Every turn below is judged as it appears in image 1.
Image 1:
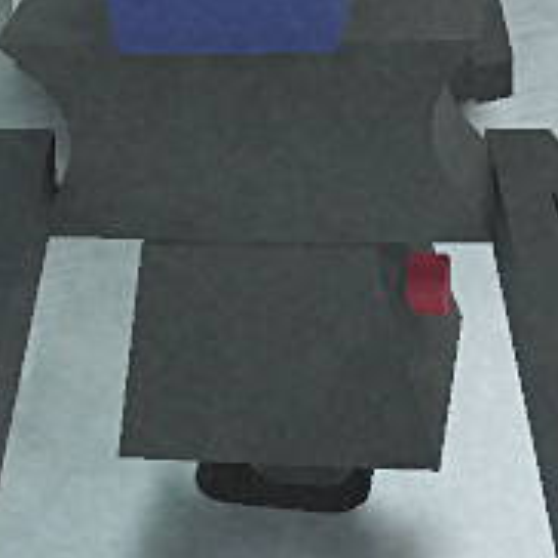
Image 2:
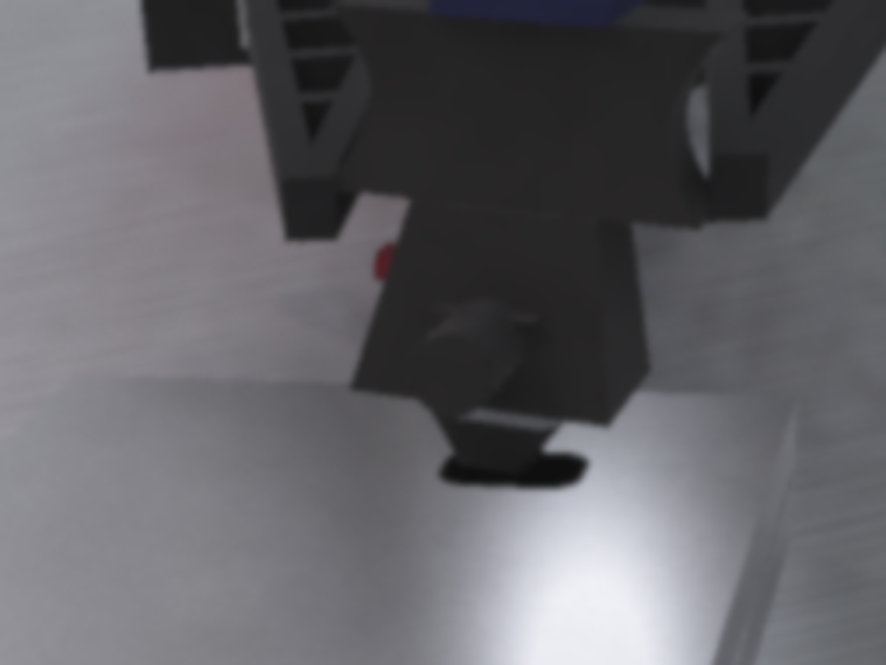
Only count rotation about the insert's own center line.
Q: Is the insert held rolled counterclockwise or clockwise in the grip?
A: Clockwise
